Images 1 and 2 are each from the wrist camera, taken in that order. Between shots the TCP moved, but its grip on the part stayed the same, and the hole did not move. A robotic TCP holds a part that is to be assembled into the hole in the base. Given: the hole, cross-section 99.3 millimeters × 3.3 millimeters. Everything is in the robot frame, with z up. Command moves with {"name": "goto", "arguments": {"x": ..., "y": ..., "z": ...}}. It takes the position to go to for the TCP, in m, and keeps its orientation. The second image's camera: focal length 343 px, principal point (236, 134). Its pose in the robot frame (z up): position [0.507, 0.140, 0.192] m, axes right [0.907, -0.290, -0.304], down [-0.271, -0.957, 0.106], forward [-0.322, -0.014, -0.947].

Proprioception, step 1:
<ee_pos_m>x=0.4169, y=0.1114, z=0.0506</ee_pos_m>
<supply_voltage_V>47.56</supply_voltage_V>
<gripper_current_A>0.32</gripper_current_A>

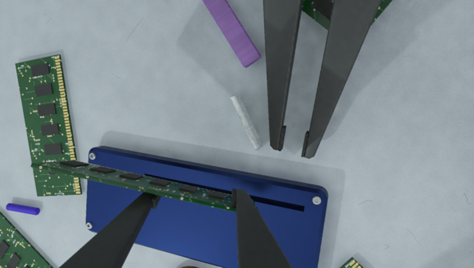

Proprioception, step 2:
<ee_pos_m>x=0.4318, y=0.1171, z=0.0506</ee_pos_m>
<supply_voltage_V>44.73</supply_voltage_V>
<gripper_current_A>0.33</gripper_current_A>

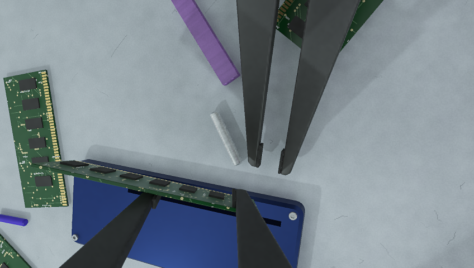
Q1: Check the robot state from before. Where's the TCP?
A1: x=0.4318, y=0.1171, z=0.0506
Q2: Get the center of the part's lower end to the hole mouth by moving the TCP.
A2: {"name": "goto", "arguments": {"x": 0.4352, "y": 0.0952, "z": 0.0276}}
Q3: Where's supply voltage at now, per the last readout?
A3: 44.73 V
